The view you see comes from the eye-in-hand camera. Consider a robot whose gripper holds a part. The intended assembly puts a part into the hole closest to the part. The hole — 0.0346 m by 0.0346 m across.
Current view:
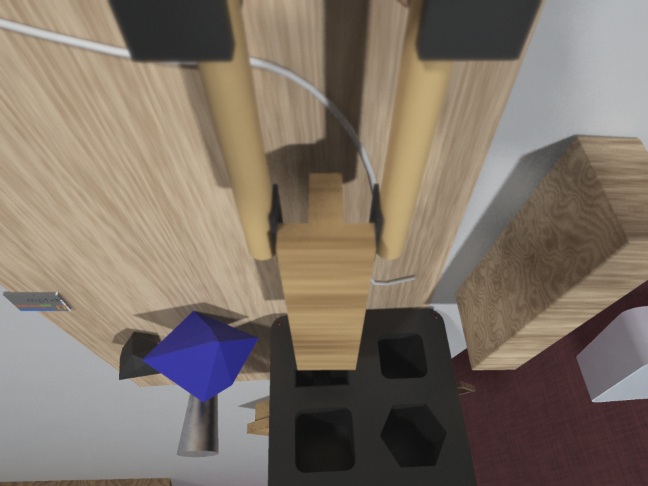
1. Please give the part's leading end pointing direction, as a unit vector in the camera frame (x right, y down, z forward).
[0.00, 0.55, 0.84]

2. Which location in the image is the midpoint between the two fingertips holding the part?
(326, 244)

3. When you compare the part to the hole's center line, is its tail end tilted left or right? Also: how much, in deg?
0 degrees

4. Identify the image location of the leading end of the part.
(326, 342)

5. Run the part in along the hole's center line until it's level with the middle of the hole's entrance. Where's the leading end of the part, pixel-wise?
(326, 361)

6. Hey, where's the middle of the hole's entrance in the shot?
(321, 359)

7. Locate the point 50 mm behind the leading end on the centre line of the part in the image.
(326, 307)

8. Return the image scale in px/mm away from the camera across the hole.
1.4

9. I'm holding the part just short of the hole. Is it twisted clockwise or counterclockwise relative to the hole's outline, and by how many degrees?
Clockwise, 3 degrees.

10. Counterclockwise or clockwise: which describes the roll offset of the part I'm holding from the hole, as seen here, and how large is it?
Clockwise, 3°.

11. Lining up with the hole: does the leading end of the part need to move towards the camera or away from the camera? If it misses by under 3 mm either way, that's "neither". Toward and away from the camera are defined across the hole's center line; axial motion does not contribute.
neither

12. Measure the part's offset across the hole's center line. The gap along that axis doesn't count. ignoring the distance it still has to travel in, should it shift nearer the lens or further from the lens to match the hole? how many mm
further from the lens, 1.9 mm

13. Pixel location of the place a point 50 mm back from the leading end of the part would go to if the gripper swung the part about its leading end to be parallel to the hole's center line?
(326, 307)

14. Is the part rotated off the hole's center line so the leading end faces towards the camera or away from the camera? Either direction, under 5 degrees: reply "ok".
ok
